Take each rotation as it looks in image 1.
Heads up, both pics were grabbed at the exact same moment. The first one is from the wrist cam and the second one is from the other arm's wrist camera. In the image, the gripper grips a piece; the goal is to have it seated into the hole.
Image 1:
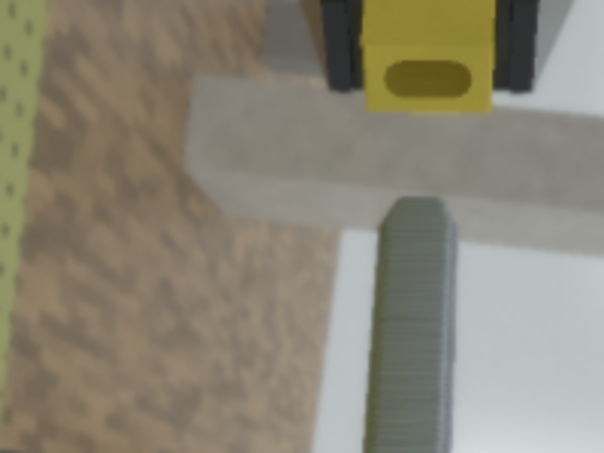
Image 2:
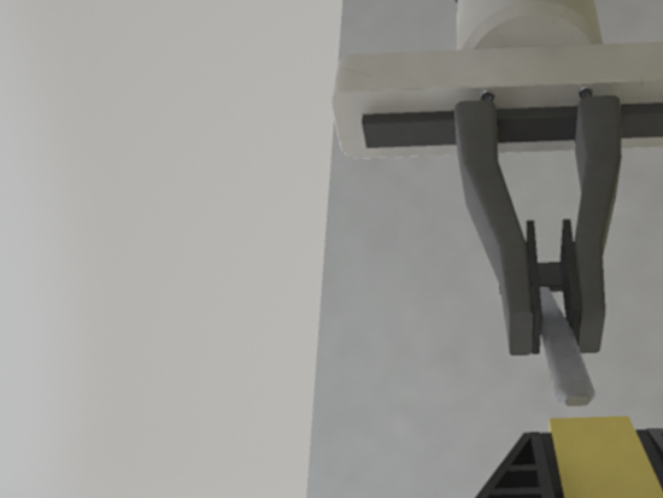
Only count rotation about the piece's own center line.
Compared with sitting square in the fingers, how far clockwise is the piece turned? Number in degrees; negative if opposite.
0.0
